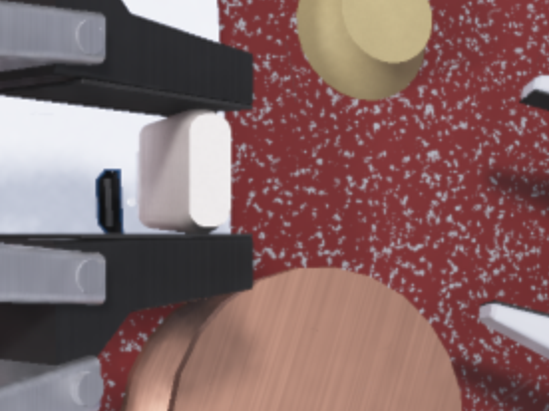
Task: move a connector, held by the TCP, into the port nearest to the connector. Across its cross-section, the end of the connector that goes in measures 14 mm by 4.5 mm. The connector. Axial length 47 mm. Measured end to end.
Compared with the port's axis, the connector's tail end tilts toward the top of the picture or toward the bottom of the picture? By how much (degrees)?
Down, 9°
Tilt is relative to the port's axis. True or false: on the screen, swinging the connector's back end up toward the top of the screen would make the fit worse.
False
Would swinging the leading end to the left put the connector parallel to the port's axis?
Yes
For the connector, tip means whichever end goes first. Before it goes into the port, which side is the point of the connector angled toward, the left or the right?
It's angled toward the right.
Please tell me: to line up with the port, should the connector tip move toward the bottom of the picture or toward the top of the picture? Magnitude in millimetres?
Up, 0.1 mm
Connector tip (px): (147, 177)
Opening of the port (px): (109, 202)
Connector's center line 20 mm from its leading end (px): (170, 174)
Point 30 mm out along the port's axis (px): (143, 179)
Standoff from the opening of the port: 32.6 mm
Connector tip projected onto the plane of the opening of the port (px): (109, 202)
